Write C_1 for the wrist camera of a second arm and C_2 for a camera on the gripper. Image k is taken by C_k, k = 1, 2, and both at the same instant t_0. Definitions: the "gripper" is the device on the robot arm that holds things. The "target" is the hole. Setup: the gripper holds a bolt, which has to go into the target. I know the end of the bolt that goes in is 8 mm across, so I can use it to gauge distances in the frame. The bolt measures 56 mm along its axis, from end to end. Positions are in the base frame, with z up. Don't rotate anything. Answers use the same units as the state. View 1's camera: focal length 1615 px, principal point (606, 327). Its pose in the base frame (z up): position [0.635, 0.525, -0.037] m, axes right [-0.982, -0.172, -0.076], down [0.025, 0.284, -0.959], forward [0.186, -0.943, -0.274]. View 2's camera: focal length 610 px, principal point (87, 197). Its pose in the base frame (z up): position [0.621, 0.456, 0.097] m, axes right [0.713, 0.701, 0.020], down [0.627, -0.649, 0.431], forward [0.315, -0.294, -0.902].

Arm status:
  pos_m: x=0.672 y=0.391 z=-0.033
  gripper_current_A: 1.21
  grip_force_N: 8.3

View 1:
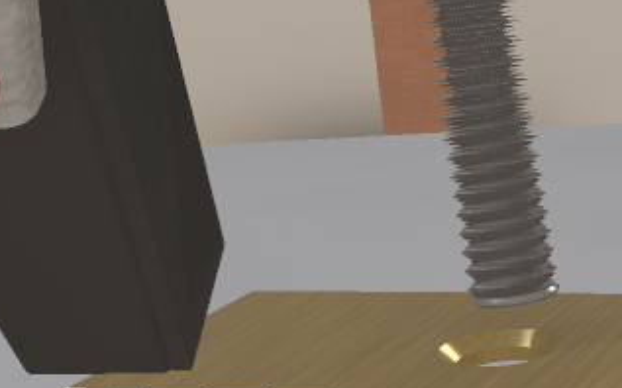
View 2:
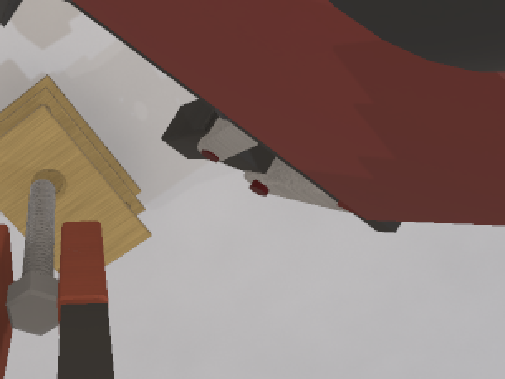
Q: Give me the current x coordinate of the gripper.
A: 0.672 m
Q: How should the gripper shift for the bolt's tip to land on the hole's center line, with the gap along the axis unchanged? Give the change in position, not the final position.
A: x=0.001 y=0.001 z=0.000
